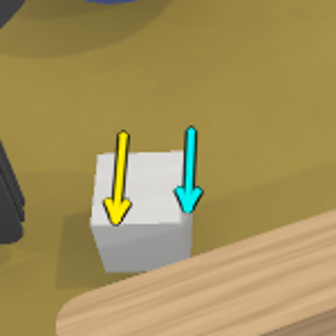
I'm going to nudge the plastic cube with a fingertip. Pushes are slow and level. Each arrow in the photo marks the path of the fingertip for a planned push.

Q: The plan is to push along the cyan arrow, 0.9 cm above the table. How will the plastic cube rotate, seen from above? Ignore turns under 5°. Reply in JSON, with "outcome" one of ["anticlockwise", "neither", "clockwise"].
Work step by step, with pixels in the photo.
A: The push goes from (191, 130) to (187, 208).
In the photo, it goes mostly down.
The center of mass is at (144, 212). Projected to the push's height, it's at (145, 217).
The push's line passes right of the center of mass.
Pushing down, right of the center of mass, turns it clockwise.
Answer: {"outcome": "clockwise"}
